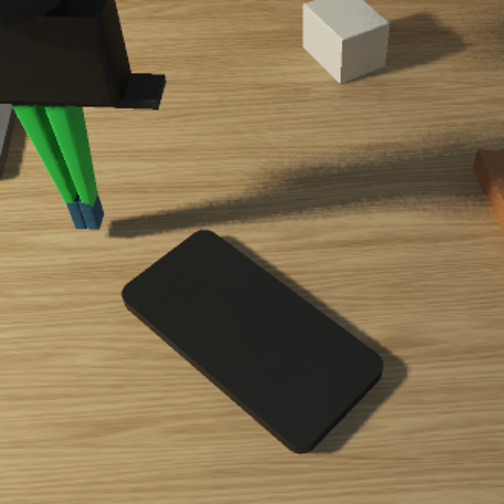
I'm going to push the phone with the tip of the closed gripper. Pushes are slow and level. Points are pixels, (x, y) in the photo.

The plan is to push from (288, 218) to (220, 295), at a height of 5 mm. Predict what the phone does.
It slides, and turns counterclockwise by about 20° (seen from above).
